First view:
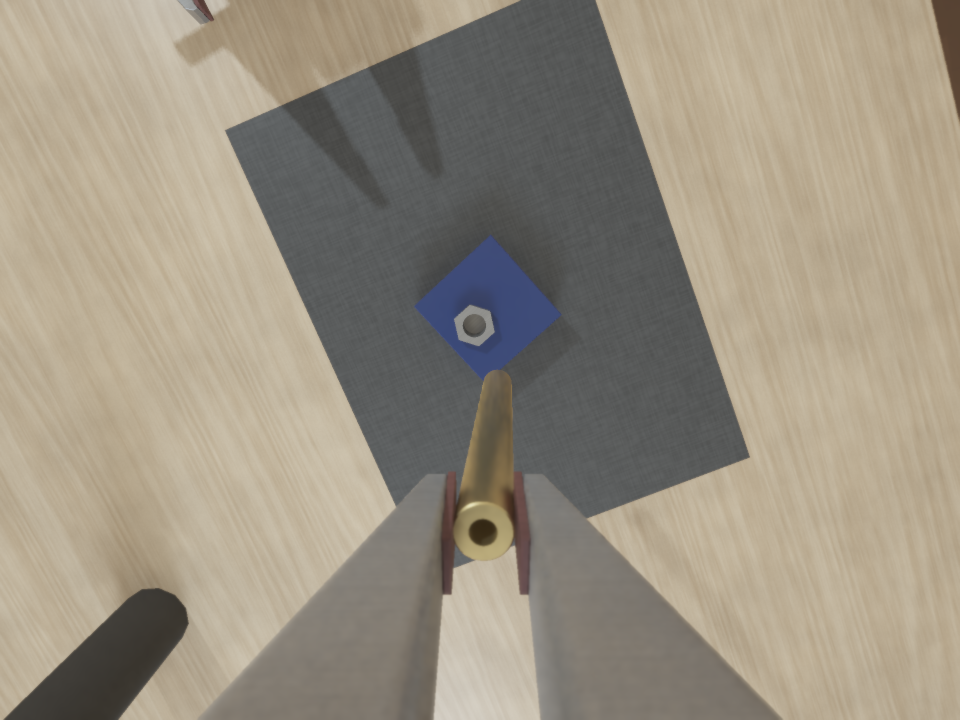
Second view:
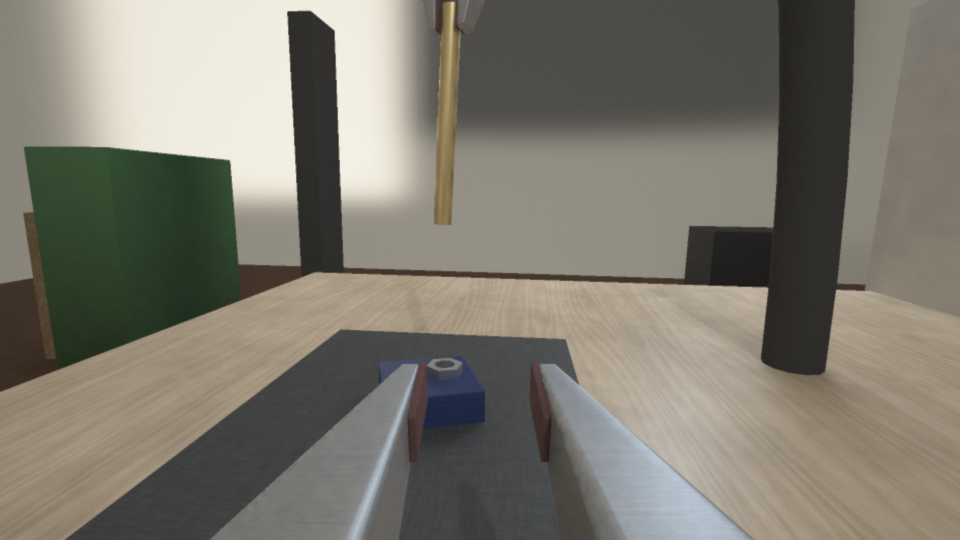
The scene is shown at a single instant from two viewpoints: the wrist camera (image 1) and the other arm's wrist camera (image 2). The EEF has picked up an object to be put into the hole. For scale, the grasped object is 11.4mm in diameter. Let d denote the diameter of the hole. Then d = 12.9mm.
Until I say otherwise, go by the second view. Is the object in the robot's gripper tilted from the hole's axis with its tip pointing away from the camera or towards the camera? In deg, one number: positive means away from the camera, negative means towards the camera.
1.5

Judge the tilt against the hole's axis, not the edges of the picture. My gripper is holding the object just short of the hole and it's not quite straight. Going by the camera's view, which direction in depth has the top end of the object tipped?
Toward the camera

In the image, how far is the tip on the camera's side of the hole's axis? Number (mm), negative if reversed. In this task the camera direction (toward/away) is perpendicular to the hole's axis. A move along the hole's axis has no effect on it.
-17
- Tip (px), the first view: (497, 383)
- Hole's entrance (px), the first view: (474, 325)
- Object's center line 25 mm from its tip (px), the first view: (496, 398)
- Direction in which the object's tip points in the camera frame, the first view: [0.05, -0.17, 0.98]
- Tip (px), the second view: (442, 224)
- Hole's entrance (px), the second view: (444, 364)
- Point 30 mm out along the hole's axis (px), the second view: (444, 318)
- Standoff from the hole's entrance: 88 mm
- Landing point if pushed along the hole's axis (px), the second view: (442, 354)
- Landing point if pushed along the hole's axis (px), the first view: (492, 350)

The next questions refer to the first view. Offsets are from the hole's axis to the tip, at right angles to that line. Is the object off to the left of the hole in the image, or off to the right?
It's off to the right.

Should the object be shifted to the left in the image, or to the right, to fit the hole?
It should be shifted to the left.

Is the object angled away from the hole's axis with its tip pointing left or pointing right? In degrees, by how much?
2.9° right
